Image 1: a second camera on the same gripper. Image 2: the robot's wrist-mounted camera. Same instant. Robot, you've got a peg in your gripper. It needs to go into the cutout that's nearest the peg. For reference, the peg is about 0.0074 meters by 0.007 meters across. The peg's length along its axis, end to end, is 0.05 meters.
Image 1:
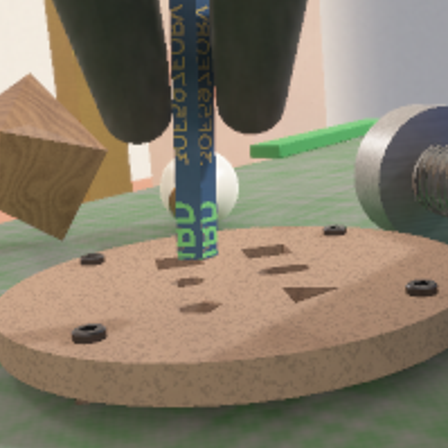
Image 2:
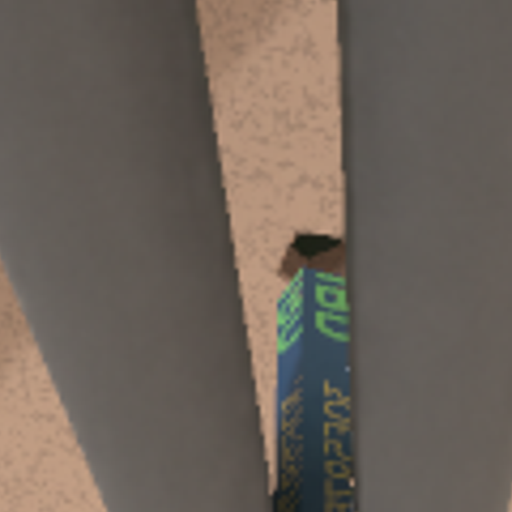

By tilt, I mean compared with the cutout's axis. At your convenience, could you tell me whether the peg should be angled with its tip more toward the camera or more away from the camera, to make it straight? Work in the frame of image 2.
Away
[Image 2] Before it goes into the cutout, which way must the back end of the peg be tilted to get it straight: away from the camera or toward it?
The back end must be tilted 2° toward the camera.
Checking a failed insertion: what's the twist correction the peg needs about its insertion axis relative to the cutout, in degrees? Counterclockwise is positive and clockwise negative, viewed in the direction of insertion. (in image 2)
6°
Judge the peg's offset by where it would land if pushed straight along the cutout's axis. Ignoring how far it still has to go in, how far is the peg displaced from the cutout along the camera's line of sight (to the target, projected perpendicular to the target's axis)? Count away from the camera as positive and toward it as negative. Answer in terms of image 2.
-3 mm
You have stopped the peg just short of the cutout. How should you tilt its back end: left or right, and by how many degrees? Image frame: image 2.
Right, 4°
